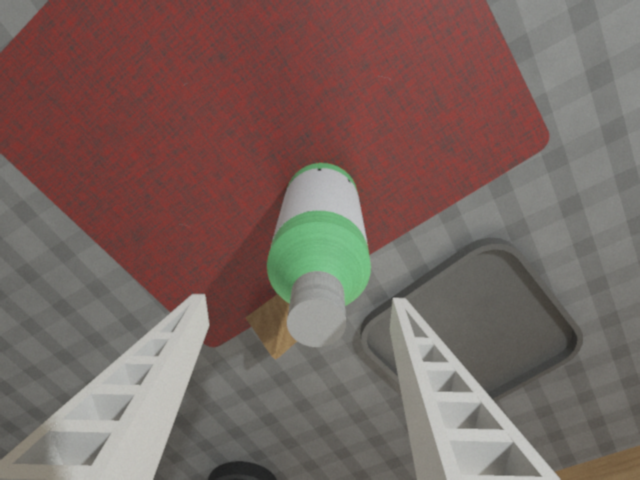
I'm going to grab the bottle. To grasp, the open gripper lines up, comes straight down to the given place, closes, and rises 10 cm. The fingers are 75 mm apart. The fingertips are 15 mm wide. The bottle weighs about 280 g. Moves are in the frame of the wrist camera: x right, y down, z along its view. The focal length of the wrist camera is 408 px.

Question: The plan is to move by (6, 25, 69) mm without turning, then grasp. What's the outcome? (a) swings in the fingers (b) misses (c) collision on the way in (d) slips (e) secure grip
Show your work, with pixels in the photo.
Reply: Open fingertips: (249, 332) and (379, 334)
Their height above the table: 139 mm
Way in: clear.
Between the pads: nothing. They close 7 mm to the side of it.
Answer: b
